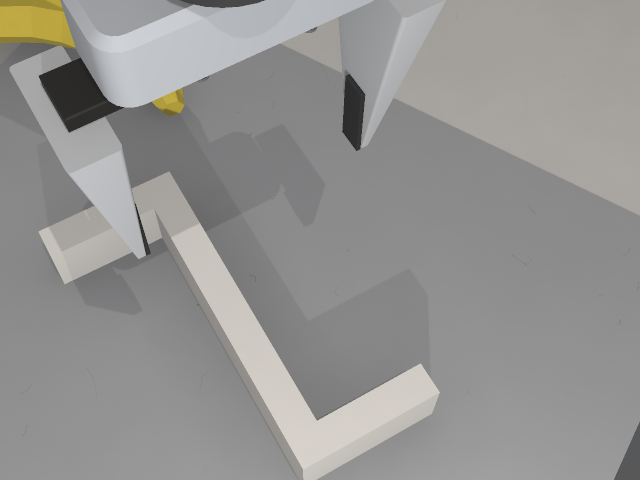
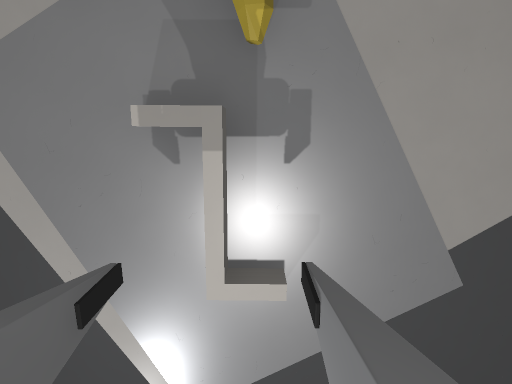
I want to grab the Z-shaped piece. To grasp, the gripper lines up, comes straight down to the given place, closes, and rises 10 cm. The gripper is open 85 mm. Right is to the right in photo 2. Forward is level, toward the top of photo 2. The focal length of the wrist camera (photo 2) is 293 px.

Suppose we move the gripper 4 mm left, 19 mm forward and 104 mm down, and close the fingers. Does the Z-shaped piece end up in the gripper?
Yes

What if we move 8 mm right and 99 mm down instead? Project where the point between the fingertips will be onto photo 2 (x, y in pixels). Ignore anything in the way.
(240, 214)

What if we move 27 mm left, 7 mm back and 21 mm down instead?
(169, 265)

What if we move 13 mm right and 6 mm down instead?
(238, 266)

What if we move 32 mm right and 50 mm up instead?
(291, 349)
